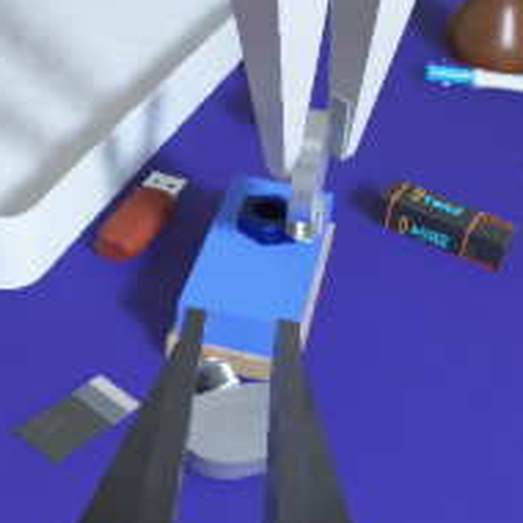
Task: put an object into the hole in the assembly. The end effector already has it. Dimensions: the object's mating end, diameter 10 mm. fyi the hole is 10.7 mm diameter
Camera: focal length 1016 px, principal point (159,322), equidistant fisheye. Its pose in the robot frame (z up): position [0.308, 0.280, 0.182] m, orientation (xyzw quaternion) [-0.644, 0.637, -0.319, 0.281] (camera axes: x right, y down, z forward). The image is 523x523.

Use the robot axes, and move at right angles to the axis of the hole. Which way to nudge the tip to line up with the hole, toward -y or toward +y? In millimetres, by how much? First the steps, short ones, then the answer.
Move to the right ≈ -10.0 mm, along [-0.20, -0.98, 0.00]
Move further from the camera ≈ 9.0 mm, along [0.98, -0.20, 0.00]
y: -10.0 × -0.98 + 9.0 × -0.2 = 8.0 mm
=> +y, 8.0 mm
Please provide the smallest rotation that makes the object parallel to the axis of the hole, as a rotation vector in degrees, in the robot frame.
[3, 3, 0]
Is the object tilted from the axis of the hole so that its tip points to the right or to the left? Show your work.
Tip at (303,231)
30 mm back along its center line: (314,140)
If it were straight, that would be at (318,137)
The difference has a component of 4.3 px to the left
At about 3.82 px/mm, that's 4.3 / 3.82 = 1.1 mm
Its top leans asin(1.1 / 30) = 2° that way, so its tip points to the right
=> right
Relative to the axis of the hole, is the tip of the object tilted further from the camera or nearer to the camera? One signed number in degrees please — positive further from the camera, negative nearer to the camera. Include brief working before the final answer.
If it were straight, the object would be seen about 56° from end-on
It's seen about 53° from end-on
Its top leans 56 - 53 = 3° nearer to the camera, so its tip points further from the camera
=> 3
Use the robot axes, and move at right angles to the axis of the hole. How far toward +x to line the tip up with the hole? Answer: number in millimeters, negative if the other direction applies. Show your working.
Move to the right ≈ -10.0 mm, along [-0.20, -0.98, 0.00]
Move further from the camera ≈ 9.0 mm, along [0.98, -0.20, 0.00]
x: -10.0 × -0.2 + 9.0 × 0.98 = 10.8 mm
=> 10.8
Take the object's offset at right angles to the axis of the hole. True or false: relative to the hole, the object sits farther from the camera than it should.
False
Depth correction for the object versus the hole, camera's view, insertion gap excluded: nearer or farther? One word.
farther
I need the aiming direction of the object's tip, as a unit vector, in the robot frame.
[0.05, -0.05, -1.00]
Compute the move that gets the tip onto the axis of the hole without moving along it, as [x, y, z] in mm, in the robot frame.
[10.8, 8.0, 0.0]
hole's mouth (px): (271,210)
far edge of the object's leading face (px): (305,221)
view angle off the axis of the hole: 57°
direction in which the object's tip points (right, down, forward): [0.00, 0.74, 0.68]
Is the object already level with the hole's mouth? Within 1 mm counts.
yes
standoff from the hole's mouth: 0.5 mm
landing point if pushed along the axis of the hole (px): (303,232)
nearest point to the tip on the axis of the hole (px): (271,208)
